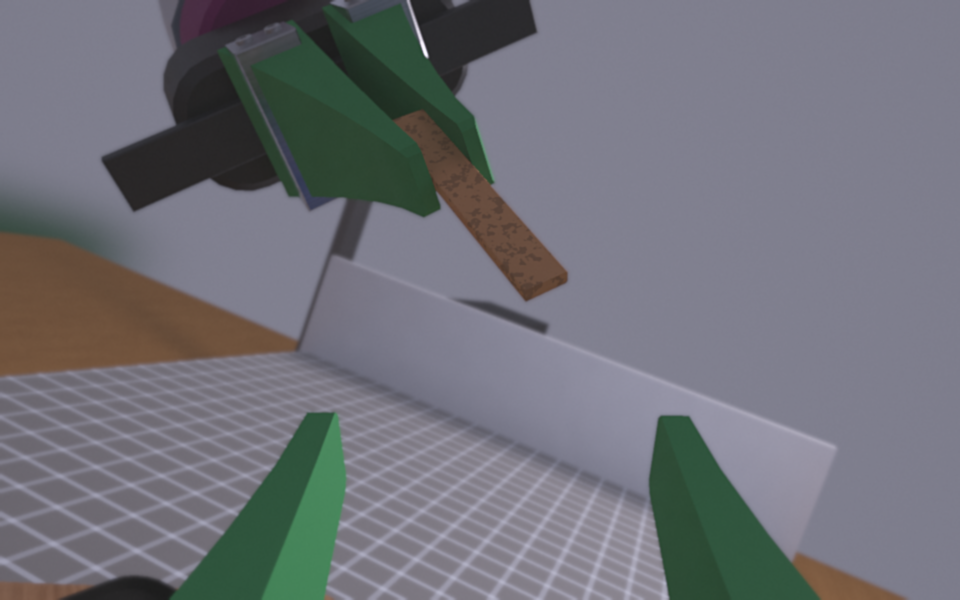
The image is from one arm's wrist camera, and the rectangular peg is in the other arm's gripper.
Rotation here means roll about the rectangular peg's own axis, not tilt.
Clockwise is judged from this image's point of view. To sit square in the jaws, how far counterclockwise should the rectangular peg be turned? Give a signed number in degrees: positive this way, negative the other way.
5

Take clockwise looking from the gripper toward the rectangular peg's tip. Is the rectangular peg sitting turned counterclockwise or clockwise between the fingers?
Counterclockwise
